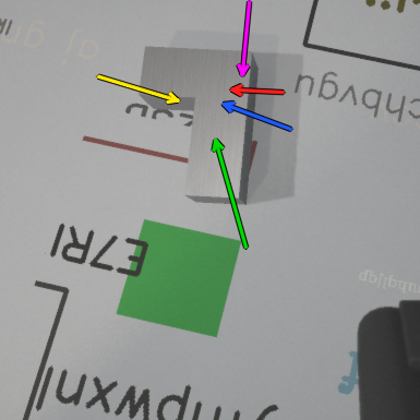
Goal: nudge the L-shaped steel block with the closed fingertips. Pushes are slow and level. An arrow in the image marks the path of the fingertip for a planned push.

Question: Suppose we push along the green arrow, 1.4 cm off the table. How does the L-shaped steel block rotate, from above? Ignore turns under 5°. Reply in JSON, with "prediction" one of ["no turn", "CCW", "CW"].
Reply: {"prediction": "no turn"}
